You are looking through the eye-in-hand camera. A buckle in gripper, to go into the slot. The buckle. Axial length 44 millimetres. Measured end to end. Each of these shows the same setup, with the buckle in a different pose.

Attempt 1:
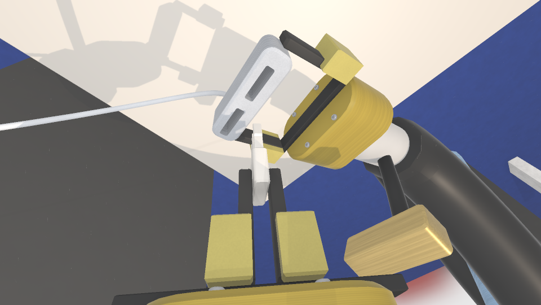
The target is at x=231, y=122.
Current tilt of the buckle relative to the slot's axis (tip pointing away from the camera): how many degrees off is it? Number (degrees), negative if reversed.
-7
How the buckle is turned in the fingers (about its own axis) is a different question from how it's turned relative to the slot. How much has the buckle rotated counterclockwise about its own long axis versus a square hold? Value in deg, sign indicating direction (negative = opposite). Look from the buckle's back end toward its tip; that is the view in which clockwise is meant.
-3
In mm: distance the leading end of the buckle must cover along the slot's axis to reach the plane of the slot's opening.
18.1 mm

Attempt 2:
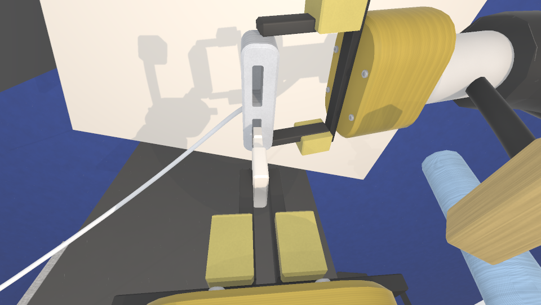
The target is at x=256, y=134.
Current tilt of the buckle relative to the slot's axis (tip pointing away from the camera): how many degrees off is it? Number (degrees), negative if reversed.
0
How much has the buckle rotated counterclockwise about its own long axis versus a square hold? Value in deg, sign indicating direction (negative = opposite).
0
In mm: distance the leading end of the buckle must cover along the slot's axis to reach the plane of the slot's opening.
6.6 mm
